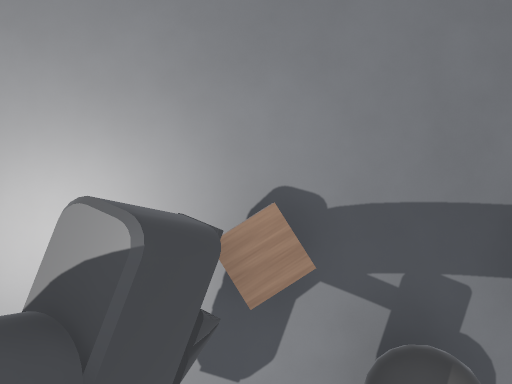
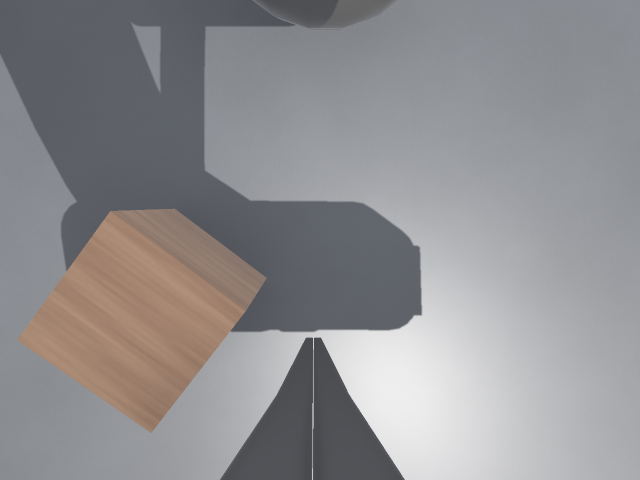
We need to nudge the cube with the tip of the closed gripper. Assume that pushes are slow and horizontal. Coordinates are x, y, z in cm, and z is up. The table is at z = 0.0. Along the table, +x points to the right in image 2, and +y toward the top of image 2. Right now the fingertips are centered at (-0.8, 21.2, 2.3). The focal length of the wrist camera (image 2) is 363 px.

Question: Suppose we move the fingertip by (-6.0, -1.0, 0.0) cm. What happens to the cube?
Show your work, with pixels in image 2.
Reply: The push goes from (313, 352) to (130, 382).
In image 2, it goes mostly left.
The center of mass is at (164, 303).
The push's line passes below the center of mass.
Pushing left, below the center of mass, turns it clockwise.
Answer: It slides, and turns clockwise by about 35° (seen from above).

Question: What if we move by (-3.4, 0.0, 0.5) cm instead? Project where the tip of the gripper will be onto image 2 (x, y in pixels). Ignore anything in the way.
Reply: (204, 360)

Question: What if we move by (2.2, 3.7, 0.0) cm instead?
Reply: (383, 240)

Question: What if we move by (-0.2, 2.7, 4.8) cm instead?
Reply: (299, 321)

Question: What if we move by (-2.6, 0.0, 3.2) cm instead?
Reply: (204, 409)

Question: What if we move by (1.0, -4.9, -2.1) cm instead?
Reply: (339, 451)
